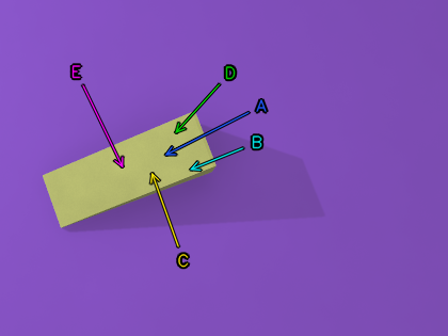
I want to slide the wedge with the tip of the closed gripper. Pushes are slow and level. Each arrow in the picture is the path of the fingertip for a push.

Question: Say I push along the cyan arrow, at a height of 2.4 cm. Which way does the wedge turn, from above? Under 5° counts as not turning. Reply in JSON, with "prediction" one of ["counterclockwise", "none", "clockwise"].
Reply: {"prediction": "clockwise"}
